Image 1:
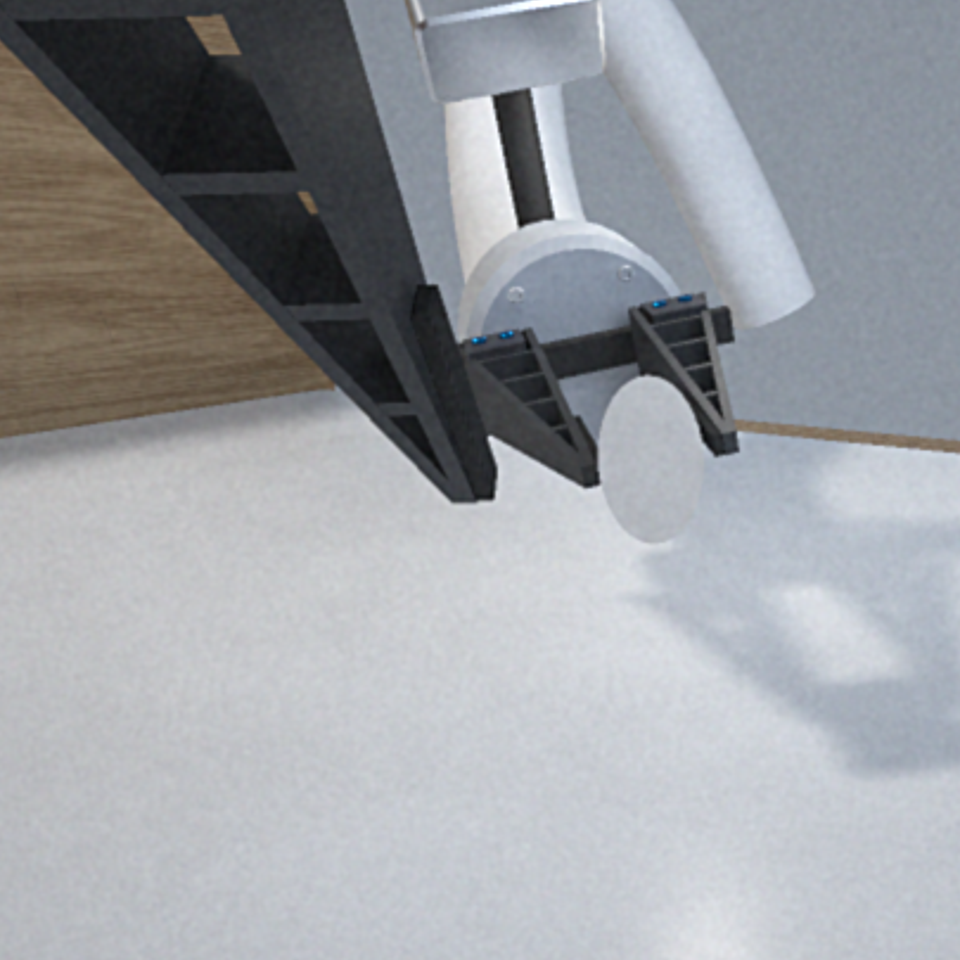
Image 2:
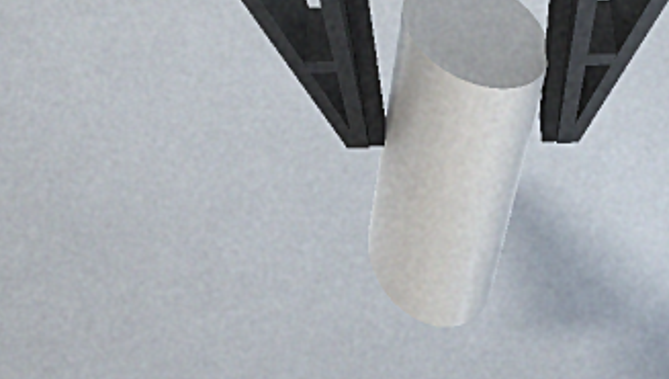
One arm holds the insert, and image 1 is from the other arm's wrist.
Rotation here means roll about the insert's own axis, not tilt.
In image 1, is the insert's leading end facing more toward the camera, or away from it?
toward
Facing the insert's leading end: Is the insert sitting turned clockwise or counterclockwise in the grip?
clockwise
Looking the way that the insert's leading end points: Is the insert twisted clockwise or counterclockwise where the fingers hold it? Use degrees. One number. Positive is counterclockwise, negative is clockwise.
10
